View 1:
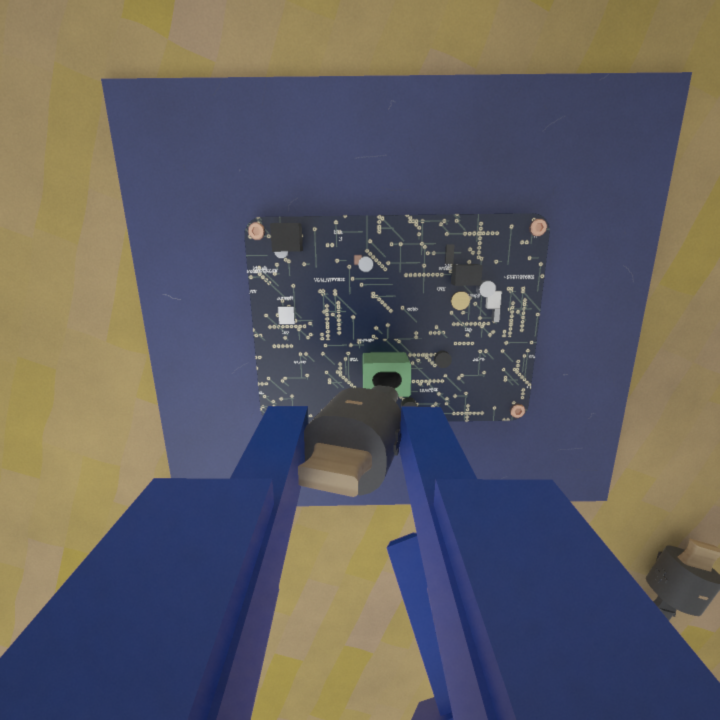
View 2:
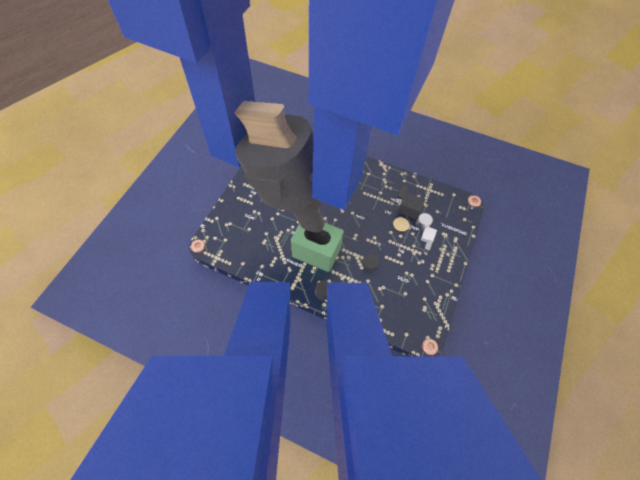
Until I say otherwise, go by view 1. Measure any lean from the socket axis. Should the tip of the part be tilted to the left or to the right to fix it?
The tip should be tilted to the left.
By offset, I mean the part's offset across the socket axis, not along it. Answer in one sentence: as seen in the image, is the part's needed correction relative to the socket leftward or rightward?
Its needed correction is rightward.
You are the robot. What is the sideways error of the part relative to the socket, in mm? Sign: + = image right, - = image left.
-1.7 mm
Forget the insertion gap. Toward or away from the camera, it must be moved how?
Toward the camera
